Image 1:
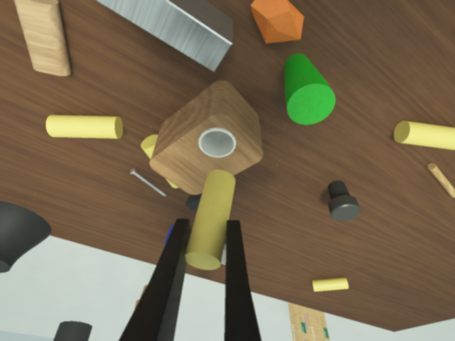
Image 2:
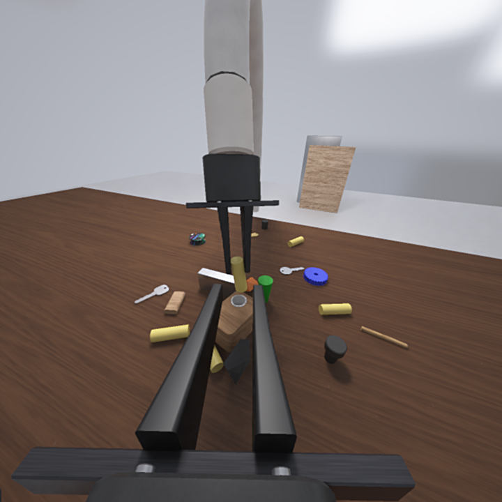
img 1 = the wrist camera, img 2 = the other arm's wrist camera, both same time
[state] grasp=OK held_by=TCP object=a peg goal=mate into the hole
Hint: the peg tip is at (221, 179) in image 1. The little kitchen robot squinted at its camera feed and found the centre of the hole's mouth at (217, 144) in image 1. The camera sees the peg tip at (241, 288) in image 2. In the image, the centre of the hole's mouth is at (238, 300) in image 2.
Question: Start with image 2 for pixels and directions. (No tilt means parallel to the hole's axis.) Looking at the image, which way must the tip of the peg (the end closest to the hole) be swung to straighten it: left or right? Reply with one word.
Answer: left
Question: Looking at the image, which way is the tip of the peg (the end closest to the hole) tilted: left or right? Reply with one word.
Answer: right
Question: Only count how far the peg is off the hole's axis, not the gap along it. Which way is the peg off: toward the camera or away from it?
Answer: Toward the camera, 3.0 mm.
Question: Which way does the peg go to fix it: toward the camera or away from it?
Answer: Away from the camera, 3.0 mm.
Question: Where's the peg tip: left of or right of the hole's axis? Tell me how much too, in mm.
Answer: 3.7 mm right
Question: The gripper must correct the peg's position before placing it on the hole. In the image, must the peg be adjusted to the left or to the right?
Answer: To the left
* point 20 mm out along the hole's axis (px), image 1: (215, 167)
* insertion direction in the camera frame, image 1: [0.02, -0.72, 0.70]
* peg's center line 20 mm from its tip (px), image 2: (239, 277)
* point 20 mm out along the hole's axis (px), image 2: (238, 289)
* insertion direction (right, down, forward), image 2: [-0.03, 0.85, 0.52]
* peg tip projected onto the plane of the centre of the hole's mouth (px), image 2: (241, 301)
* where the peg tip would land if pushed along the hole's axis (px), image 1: (222, 148)
